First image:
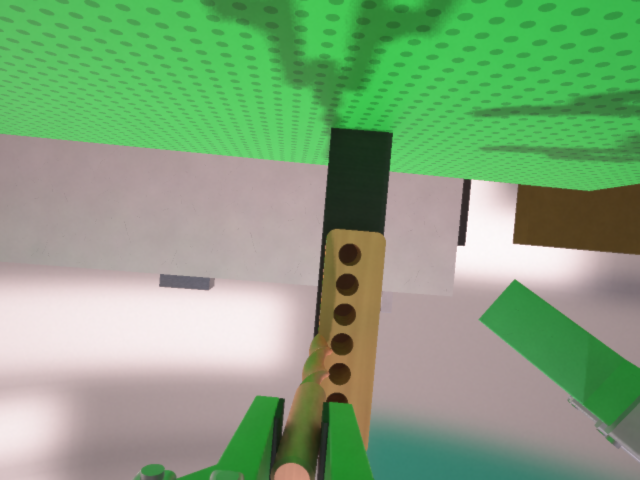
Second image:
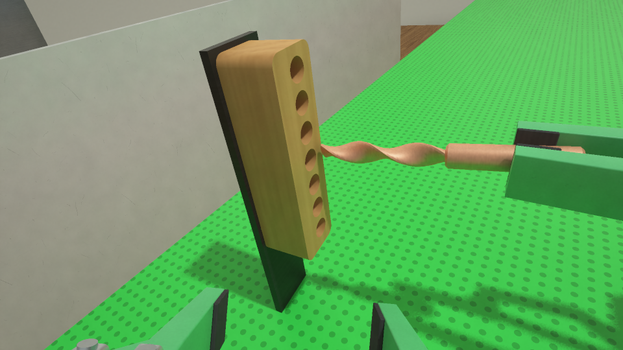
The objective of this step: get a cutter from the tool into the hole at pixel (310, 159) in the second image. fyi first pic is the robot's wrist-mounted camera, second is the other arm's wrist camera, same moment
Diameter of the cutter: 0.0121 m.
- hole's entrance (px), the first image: (342, 344)
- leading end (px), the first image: (322, 344)
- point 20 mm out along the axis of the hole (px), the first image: (343, 354)
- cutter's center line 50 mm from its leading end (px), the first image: (313, 381)
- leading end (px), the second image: (324, 150)
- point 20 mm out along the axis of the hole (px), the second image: (344, 165)
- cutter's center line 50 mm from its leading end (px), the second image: (415, 154)
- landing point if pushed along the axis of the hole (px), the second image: (319, 150)
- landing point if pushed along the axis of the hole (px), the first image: (322, 342)

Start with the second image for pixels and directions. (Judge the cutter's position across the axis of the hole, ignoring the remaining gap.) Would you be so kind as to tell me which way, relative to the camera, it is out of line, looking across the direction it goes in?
Away from the camera

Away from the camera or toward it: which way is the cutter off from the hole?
away

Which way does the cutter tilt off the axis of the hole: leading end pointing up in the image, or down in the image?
down

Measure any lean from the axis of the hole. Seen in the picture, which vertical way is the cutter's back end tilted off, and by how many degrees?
Up, 5°

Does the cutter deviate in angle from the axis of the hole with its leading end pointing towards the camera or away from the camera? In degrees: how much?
towards, 1°

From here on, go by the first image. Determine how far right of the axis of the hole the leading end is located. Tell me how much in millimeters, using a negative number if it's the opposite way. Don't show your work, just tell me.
-11

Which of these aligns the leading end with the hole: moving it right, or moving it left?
right

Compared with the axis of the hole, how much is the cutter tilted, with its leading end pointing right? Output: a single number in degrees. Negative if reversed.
+4

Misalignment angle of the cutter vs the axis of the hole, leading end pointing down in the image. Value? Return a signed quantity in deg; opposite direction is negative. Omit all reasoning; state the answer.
-4

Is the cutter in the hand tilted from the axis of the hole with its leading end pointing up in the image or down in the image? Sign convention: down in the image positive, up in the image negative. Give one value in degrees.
-4
